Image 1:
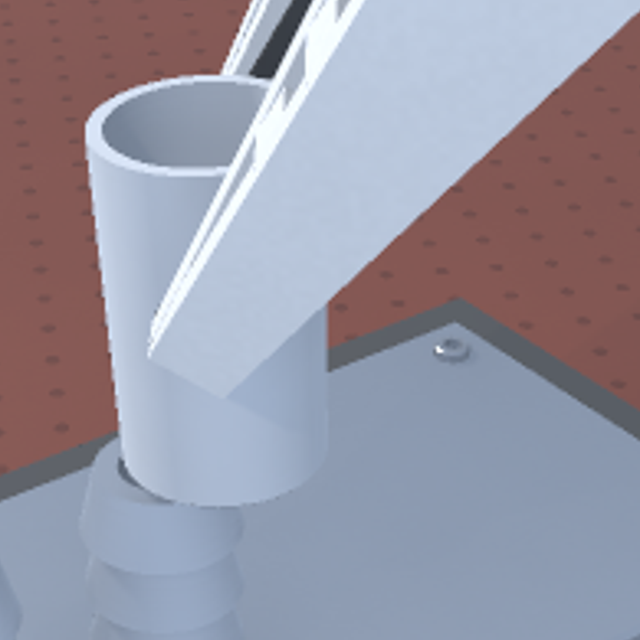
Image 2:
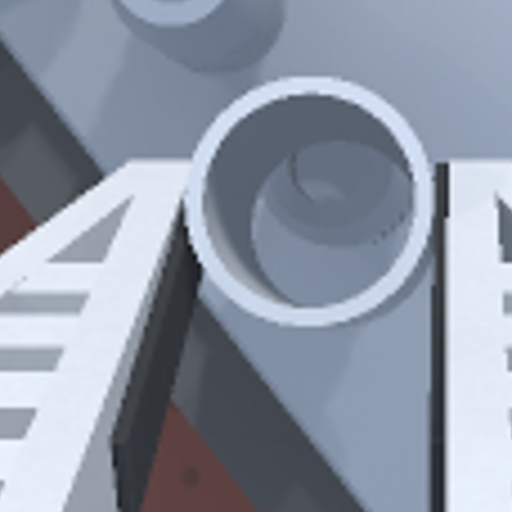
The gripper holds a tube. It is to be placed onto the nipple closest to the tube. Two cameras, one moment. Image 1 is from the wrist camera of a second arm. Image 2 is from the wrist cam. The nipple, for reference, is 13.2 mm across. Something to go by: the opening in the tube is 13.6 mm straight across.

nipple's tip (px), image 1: [159, 465]
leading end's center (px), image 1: [225, 450]
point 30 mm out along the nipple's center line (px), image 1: [143, 74]
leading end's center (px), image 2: [337, 226]
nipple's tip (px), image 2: [329, 163]
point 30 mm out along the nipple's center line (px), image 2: [287, 136]
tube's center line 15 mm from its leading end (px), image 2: [322, 212]
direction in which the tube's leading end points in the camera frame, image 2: [0.00, 0.12, 0.99]
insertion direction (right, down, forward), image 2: [0.01, 0.07, 1.00]
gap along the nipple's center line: 1.1 mm
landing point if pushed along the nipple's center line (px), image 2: [338, 226]
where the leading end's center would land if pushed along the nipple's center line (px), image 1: [225, 461]
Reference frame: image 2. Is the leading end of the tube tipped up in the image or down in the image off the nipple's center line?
down
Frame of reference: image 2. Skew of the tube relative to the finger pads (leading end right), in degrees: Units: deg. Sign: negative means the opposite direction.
0
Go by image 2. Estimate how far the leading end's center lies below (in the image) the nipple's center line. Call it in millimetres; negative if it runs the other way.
5.1
